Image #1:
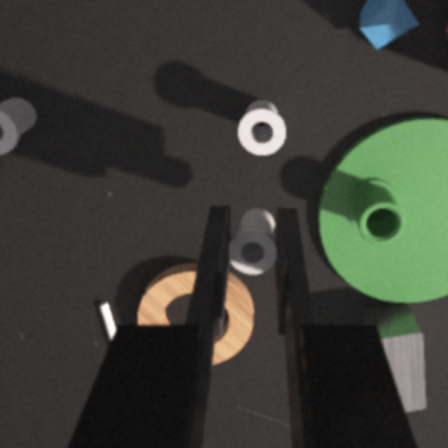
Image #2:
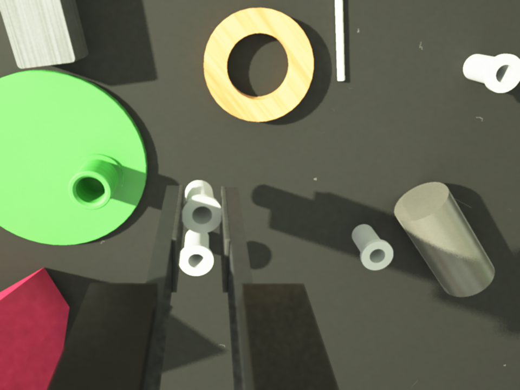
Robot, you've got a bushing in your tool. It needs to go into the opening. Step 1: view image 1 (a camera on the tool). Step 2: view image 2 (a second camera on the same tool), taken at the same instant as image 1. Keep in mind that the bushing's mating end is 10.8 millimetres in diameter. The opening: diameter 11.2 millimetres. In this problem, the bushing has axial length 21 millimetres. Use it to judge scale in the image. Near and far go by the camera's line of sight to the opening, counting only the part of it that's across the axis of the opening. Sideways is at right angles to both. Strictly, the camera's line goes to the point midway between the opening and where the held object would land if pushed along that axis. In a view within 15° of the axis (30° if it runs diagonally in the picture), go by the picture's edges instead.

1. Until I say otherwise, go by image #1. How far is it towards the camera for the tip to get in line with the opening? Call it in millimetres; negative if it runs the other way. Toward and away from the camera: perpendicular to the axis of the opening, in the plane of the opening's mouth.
-10.9
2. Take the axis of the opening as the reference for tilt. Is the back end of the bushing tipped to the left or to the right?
left
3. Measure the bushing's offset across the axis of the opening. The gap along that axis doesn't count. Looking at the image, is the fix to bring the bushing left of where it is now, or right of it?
The fix is to bring it right.
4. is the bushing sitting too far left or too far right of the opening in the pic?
too far left
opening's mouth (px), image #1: (382, 224)
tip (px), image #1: (257, 223)
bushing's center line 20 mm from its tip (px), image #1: (252, 250)
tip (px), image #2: (199, 192)
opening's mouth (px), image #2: (89, 191)
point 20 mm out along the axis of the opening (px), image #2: (76, 212)
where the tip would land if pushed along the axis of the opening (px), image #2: (199, 192)
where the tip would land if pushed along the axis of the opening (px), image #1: (257, 222)
